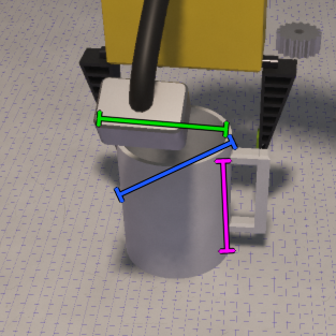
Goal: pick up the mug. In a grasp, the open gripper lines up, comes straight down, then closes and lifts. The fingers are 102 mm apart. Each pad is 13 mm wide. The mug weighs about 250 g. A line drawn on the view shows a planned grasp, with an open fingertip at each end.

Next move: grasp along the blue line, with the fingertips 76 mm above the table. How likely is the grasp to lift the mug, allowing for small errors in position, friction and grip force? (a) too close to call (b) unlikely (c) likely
c
